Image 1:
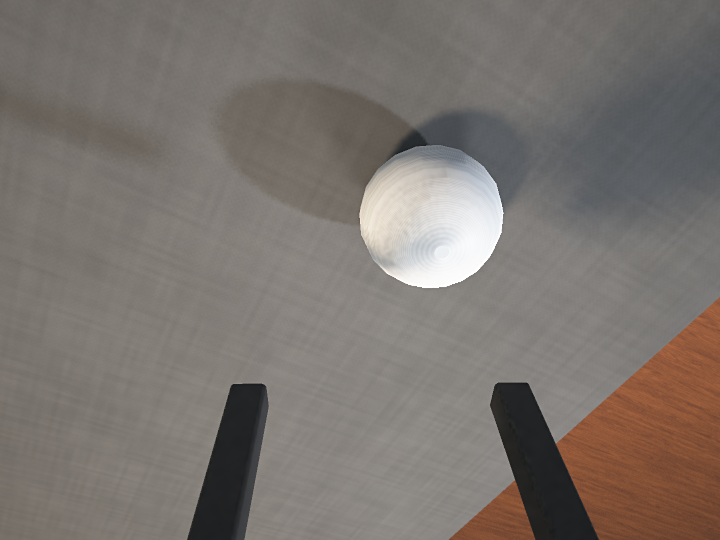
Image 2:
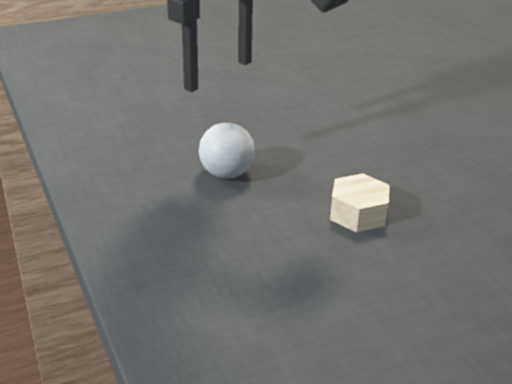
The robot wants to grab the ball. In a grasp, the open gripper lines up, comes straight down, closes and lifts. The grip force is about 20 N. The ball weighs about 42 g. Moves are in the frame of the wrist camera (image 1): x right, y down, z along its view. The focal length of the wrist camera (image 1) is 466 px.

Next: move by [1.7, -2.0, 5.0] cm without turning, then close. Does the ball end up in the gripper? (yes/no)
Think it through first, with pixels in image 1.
Open fingertips: [335, 308] and [497, 308]
Their height above the table: 3.2 cm
Way in: clear.
Between the pads: nothing. They close 0.6 cm to the side of it.
Answer: no

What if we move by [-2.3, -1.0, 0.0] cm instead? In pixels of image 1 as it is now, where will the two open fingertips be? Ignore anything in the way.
[185, 358] and [410, 357]

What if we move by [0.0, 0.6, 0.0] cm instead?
[268, 414] and [491, 412]
